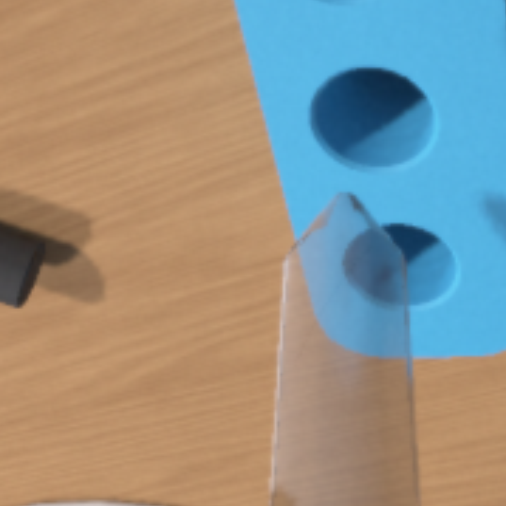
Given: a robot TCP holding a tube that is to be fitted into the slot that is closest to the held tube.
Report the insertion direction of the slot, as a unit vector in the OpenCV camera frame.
[0.15, -0.62, 0.77]

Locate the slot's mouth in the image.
(373, 121)

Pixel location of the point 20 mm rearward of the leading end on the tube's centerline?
(345, 331)

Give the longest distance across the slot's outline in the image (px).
120

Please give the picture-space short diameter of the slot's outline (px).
98

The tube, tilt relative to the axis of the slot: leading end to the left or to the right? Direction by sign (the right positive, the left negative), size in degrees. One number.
-8

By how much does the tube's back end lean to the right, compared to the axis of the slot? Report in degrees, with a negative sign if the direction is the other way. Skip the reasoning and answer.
8

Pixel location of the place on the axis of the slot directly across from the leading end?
(352, 214)

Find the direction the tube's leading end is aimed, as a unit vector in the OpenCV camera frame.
[0.00, -0.62, 0.78]

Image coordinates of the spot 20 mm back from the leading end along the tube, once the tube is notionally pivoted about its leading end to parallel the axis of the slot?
(314, 331)

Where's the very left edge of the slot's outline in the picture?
(315, 107)

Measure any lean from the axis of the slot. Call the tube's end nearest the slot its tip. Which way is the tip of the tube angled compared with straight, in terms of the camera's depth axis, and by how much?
Away from the camera, 2°

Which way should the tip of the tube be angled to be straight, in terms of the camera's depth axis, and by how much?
Toward the camera, 2°

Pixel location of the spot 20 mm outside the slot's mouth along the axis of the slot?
(350, 224)

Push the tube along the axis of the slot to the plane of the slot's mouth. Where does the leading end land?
(367, 110)

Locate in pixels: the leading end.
(345, 203)

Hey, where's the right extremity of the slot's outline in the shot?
(432, 135)

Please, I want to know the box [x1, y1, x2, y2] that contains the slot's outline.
[314, 70, 434, 169]
